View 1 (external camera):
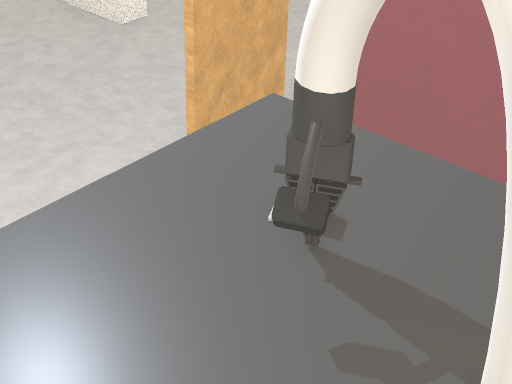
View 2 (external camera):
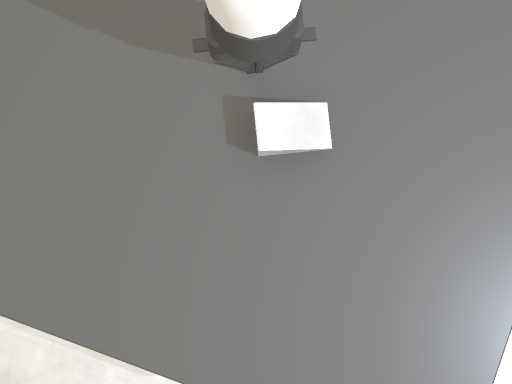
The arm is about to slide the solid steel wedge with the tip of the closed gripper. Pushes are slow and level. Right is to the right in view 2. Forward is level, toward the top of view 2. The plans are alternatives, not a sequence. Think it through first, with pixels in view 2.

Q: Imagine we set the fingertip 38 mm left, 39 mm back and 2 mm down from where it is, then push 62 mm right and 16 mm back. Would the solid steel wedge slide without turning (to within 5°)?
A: Center of mass: (282, 128)
Path: (215, 107) to (278, 123)
Looking along the push, its line passes 5 mm left of the center of mass.
Pushing on the left turns it clockwise.
Answer: No

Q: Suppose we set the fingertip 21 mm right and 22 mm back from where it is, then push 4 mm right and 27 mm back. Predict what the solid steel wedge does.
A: Center of mass: (282, 128)
Path: (275, 89) to (279, 117)
Looking along the push, its line passes 1 mm right of the center of mass.
That leaves almost no lever to turn it.
Answer: It slides along with almost no turn.

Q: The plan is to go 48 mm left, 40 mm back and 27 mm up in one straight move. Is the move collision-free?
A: Path of the gripper's tip: (254, 67) to (203, 103)
Height above the table: 6 mm to 33 mm
Nothing is in the way.
Answer: Yes

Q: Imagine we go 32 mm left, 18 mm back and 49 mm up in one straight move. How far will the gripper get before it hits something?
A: Path of the gripper's tip: (254, 67) to (220, 74)
Height above the table: 6 mm to 55 mm
Nothing is in the way.
Answer: All the way

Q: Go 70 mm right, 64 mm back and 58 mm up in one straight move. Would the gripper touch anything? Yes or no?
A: Path of the gripper's tip: (254, 67) to (331, 122)
Height above the table: 6 mm to 64 mm
Nothing is in the way.
Answer: No
